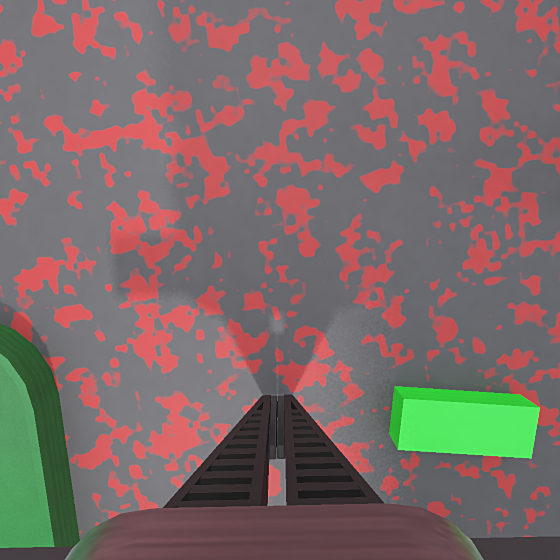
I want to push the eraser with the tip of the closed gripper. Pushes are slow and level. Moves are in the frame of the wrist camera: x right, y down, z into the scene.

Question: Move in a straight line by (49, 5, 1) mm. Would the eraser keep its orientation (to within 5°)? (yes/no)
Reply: yes

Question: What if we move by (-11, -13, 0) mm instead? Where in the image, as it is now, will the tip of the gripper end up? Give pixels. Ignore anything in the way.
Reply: (248, 367)
